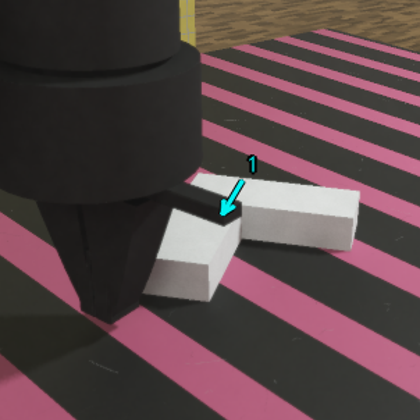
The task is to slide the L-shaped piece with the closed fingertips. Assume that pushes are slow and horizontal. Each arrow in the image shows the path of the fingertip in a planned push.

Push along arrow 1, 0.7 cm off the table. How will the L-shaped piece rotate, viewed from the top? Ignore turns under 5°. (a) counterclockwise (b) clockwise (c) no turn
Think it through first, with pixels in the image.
The push goes from (241, 181) to (222, 213).
In the image, it goes mostly down.
The center of mass is at (242, 224).
The push's line passes left of the center of mass.
Pushing down, left of the center of mass, turns it counterclockwise.
Answer: a
